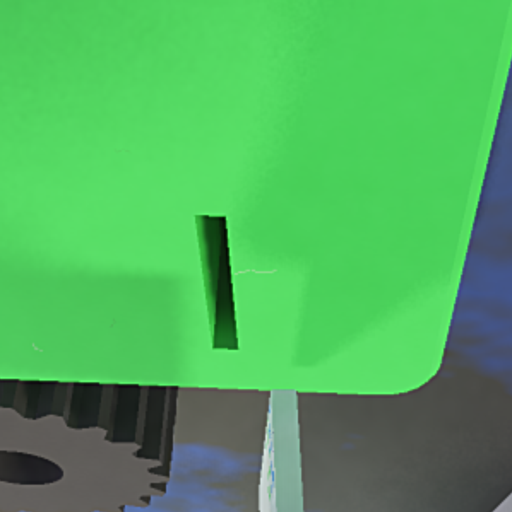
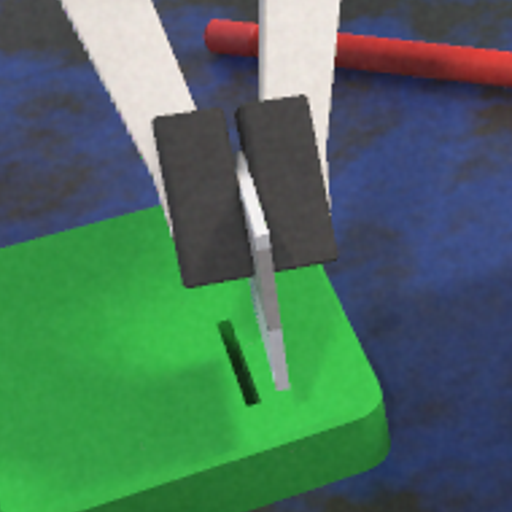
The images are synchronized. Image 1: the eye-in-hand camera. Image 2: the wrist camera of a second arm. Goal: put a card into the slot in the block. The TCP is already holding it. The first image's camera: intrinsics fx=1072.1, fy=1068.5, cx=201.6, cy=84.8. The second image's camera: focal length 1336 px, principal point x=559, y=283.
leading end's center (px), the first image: x=275, y=443
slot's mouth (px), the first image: x=218, y=288
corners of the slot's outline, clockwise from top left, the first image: x=194, y=215, x=226, y=215, x=238, y=349, x=212, y=348
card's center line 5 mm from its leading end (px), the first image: x=278, y=498
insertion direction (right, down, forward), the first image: [0.08, -0.77, 0.64]
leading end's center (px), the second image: x=270, y=345
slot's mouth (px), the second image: x=238, y=361
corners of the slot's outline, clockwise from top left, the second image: x=216, y=322, x=229, y=318, x=261, y=402, x=246, y=407
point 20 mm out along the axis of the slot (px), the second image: x=214, y=275
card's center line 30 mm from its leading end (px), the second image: x=249, y=201
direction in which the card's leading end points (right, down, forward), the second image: [-0.03, 0.78, 0.62]
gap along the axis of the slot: 10.1 mm
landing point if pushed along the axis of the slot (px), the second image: x=281, y=387
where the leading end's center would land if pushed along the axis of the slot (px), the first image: x=279, y=341
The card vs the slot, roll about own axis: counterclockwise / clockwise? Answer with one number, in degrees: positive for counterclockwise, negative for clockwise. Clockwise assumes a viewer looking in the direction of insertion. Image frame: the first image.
-4
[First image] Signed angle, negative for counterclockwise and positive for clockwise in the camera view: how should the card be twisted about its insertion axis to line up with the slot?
-4°
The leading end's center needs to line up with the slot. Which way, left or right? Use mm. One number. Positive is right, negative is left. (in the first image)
-5.9
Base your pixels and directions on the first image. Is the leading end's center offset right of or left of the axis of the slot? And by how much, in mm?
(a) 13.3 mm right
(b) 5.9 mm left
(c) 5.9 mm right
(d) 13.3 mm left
c
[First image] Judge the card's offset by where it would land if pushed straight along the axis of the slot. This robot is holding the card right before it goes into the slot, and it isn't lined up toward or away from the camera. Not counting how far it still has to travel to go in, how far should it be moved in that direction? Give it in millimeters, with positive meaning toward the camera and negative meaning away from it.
+9.8 mm
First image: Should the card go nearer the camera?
Yes
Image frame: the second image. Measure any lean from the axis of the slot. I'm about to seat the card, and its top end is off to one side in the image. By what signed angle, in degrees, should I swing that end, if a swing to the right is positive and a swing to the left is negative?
-4°
